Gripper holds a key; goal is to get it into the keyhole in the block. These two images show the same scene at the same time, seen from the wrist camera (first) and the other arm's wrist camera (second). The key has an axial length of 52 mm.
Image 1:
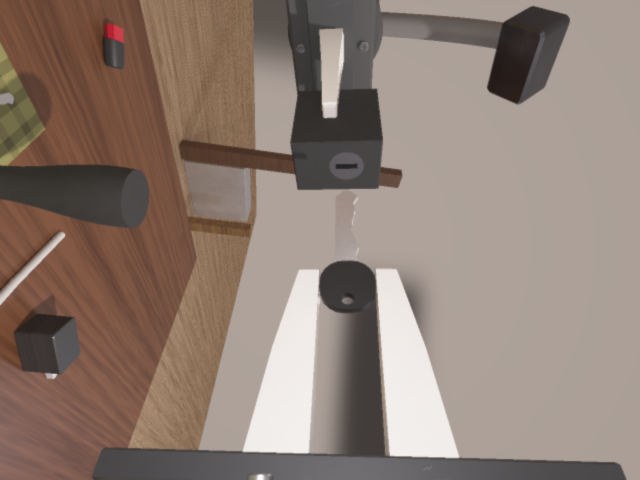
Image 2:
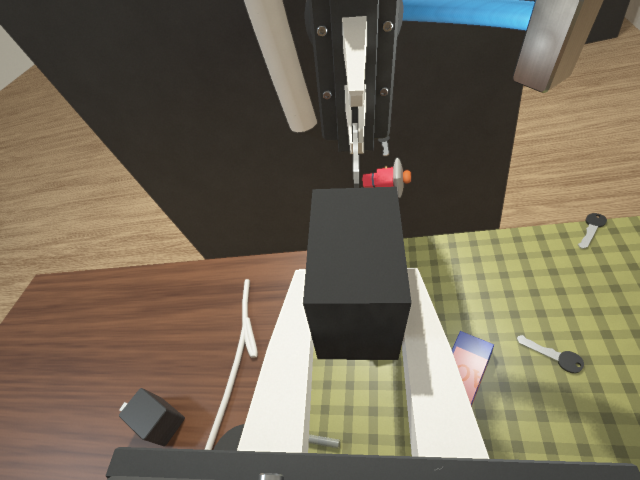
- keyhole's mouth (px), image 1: x=346, y=166
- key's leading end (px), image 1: x=346, y=192
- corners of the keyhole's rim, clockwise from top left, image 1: x=335, y=164, x=357, y=163, x=357, y=168, x=335, y=169
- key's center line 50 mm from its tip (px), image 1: x=347, y=305
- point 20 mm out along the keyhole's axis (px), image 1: x=346, y=199
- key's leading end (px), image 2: x=356, y=186
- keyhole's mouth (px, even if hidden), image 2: x=357, y=218
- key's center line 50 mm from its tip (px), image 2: x=354, y=111
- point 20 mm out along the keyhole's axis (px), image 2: x=356, y=178
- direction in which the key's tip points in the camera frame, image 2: [-0.04, 0.79, -0.62]
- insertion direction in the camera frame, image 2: [-0.04, 0.79, -0.62]
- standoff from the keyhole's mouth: 16.1 mm
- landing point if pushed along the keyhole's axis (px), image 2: x=357, y=218
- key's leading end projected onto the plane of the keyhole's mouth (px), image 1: x=346, y=166

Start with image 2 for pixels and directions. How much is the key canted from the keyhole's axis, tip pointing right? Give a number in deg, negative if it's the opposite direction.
0.0
